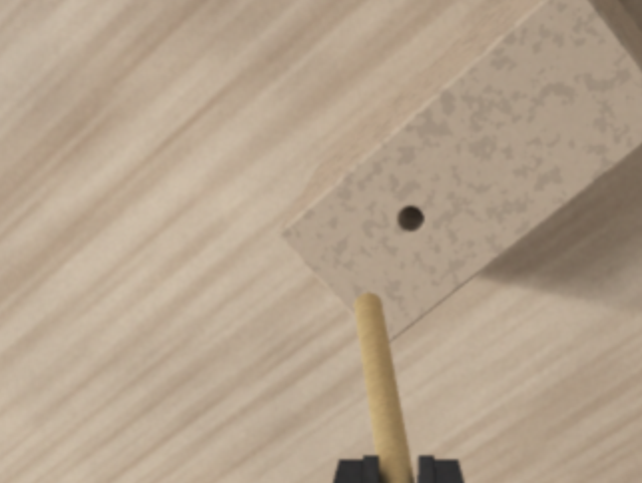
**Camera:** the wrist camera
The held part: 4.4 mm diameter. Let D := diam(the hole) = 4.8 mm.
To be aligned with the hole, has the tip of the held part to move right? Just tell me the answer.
yes

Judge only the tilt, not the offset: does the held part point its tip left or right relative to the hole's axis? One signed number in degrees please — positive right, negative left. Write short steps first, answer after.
Tip at (368, 304)
30 mm back along its center line: (385, 411)
If it were straight, that would be at (336, 389)
The difference has a component of 54.0 px right
At about 7.33 px/mm, that's 54.0 / 7.33 = 7.4 mm
Its rear end leans asin(7.4 / 30) = 14° that way, so its tip points left
=> -14

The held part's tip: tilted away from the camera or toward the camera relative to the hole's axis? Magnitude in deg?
toward, 2°

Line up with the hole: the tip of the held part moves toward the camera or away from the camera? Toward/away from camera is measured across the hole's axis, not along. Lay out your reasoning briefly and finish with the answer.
Tip at (368, 304), hole at (411, 219)
Gap along the axis ≈ 33.9 mm
Pushed straight in, it lands at (394, 232)
Its miss has a component of 18.6 px away from the camera
Scale that way ≈ 5.3 px/mm
Offset = 18.6 / 5.3 = 3.5 mm
=> toward

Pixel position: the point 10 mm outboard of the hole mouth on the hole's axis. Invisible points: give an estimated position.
(404, 237)
